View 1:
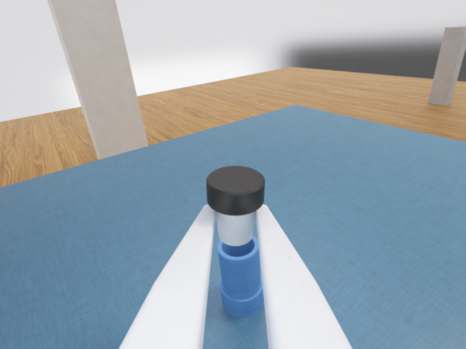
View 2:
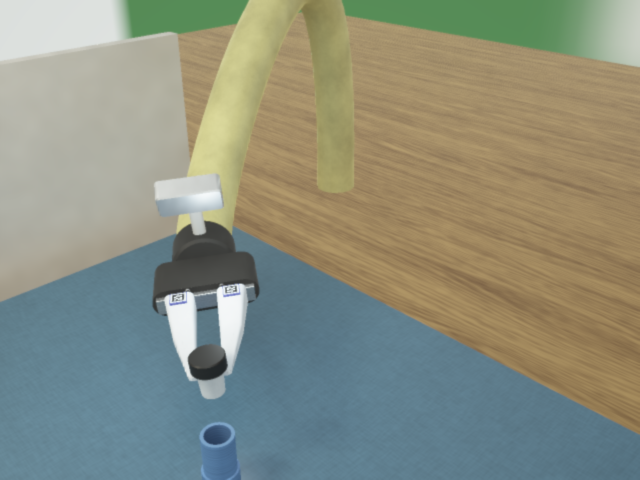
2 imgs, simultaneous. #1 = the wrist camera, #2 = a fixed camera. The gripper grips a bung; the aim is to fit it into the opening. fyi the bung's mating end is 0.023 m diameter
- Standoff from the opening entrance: 28.6 mm
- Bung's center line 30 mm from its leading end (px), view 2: [208, 363]
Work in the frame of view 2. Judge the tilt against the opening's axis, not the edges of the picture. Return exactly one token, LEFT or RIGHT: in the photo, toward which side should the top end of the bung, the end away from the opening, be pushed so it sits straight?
RIGHT
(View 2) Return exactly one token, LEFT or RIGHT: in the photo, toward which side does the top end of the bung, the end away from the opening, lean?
LEFT
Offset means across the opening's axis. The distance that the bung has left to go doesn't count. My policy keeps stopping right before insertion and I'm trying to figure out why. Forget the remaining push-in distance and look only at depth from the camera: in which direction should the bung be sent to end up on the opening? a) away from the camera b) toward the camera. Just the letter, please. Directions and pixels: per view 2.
b
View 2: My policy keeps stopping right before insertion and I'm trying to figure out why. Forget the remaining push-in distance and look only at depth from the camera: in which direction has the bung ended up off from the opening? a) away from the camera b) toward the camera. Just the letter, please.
a
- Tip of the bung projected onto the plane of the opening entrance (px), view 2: [215, 416]
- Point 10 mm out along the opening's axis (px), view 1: [237, 234]
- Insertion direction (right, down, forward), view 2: [0.00, 0.88, 0.47]
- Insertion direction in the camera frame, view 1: [0.07, 0.89, 0.45]
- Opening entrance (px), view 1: [238, 244]
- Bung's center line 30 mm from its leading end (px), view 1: [235, 192]
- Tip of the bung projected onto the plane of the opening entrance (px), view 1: [238, 269]
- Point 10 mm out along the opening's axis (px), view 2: [216, 425]
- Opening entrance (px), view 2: [217, 434]
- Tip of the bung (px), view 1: [235, 234]
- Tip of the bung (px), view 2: [213, 391]
